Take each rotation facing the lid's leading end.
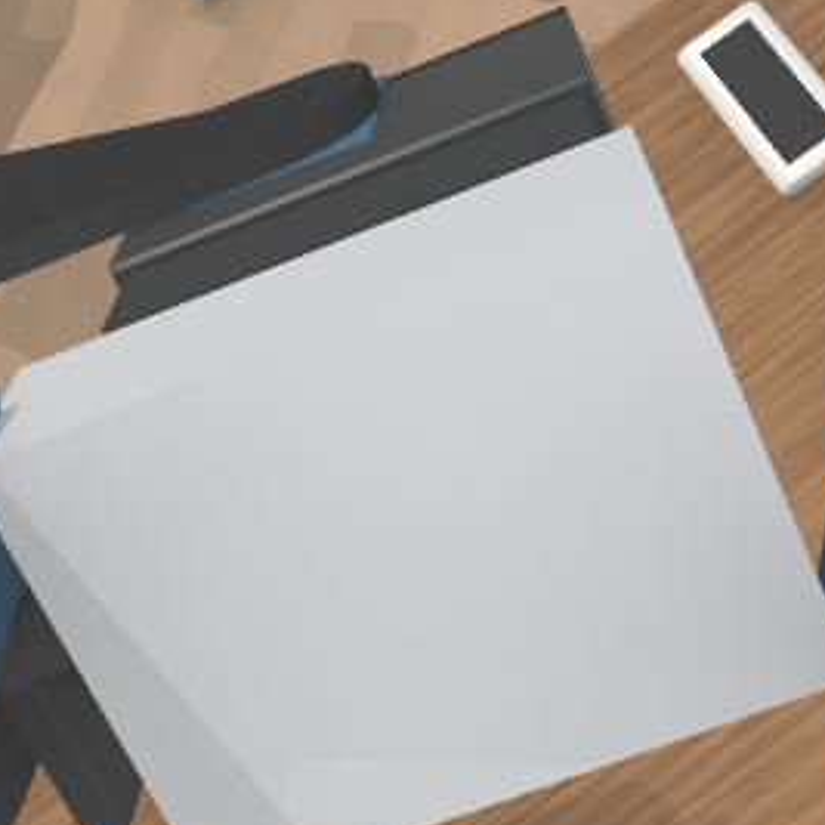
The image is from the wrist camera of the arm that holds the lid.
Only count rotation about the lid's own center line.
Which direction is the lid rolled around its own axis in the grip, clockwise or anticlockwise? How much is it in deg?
24° clockwise
